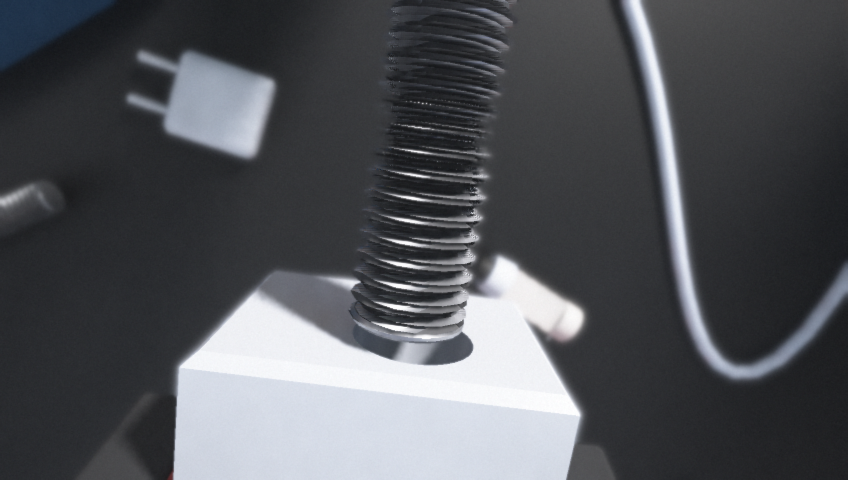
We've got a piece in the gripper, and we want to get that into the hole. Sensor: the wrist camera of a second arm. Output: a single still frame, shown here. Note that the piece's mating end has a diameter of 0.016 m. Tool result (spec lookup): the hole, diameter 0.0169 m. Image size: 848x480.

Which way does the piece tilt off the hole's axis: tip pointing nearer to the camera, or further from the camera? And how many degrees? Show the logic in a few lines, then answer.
Tip at [406, 320]
30 mm back along its center line: [440, 92]
If it were straight, that would be at [439, 92]
The difference has a component of 0.0 px further from the camera
At about 0.6 px/mm, that's 0.0 / 0.6 = 0.0 mm
Its tail end leans asin(0.0 / 30) = 0° that way
Answer: 0°
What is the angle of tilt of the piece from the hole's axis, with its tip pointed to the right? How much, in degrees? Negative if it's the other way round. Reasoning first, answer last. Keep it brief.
Tip at [406, 320]
30 mm back along its center line: [440, 92]
If it were straight, that would be at [439, 92]
The difference has a component of 1.0 px to the right
At about 8.13 px/mm, that's 1.0 / 8.13 = 0.1 mm
Its tail end leans asin(0.1 / 30) = 0° that way
Answer: 0
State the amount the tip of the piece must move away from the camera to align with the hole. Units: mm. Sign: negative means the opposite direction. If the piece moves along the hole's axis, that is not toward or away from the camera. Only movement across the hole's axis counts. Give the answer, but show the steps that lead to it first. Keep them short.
Tip at [406, 320], hole at [413, 336]
Gap along the axis ≈ 2.8 mm
Pushed straight in, it lands at [403, 339]
Its miss has a component of 3.9 px nearer to the camera
Scale that way ≈ 2.9 px/mm
Offset = 3.9 / 2.9 = 1.3 mm
Answer: 1.3
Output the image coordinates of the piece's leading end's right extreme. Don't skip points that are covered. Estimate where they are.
[459, 328]
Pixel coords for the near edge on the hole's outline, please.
[410, 363]
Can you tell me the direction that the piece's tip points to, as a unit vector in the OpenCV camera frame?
[-0.15, 0.97, 0.21]
